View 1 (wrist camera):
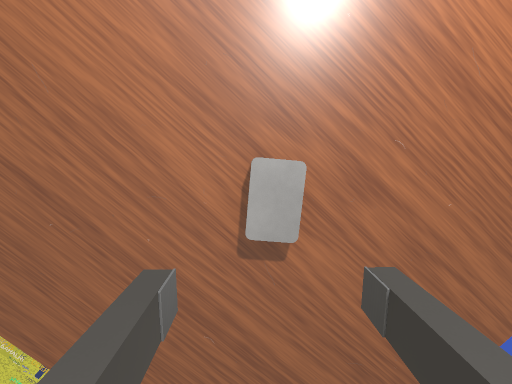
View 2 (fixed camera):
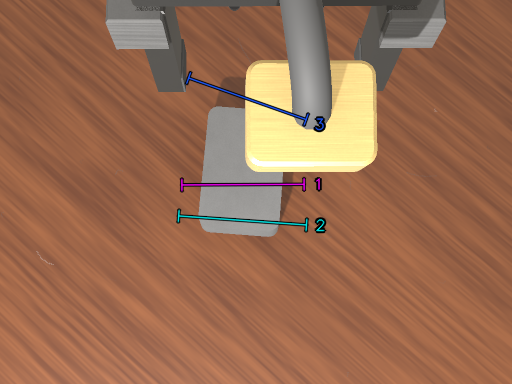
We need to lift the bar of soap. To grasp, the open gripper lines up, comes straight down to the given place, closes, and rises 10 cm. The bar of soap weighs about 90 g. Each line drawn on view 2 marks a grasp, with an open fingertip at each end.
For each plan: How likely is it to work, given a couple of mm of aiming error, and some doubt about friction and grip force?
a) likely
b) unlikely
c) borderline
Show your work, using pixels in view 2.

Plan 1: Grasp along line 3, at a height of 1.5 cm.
Open fingertips: (188, 78) and (306, 119)
Way in: clear.
The fingers overlap it by 1.0 cm from their tips.
They meet a corner or a slope.
That's too steep for friction to hold.
Answer: b
